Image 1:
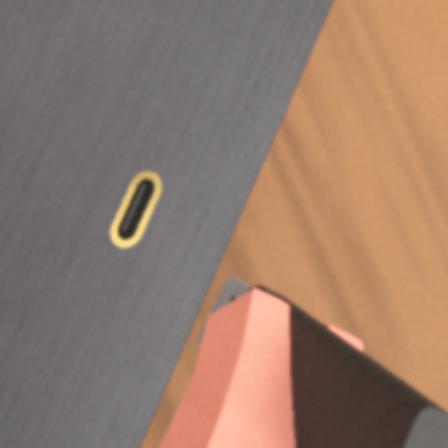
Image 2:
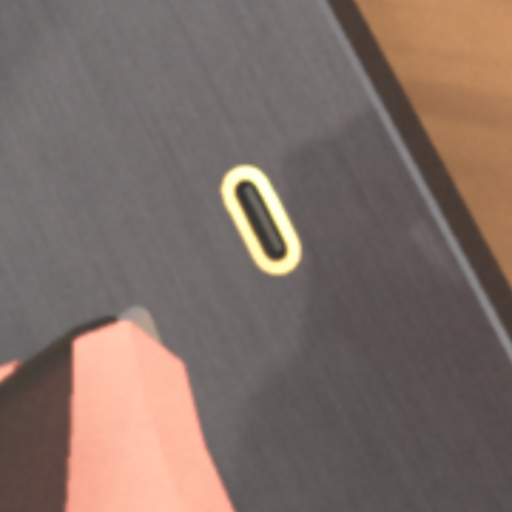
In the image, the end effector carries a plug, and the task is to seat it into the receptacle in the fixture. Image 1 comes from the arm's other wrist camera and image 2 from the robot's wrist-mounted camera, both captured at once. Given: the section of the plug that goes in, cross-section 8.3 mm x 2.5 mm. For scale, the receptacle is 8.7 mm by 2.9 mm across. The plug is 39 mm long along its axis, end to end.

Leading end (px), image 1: [219, 311]
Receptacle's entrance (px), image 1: [136, 209]
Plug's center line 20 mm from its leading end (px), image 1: [307, 381]
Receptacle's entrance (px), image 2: [261, 220]
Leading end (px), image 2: [153, 355]
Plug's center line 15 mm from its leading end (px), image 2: [74, 420]
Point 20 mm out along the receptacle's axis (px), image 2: [191, 274]
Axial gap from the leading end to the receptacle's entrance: 30 mm
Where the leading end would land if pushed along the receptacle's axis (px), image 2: [266, 259]
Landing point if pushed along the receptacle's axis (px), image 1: [116, 230]
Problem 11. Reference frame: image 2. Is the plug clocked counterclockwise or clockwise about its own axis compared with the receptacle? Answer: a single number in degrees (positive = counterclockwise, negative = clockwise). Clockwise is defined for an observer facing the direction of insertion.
-4
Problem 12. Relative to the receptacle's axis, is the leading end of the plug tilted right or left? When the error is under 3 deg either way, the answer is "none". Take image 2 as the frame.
none
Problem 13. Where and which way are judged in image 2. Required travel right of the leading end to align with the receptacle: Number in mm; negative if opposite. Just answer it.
-1
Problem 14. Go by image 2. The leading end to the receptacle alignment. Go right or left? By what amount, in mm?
1 mm left
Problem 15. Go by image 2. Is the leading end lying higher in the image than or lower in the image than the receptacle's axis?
Lower
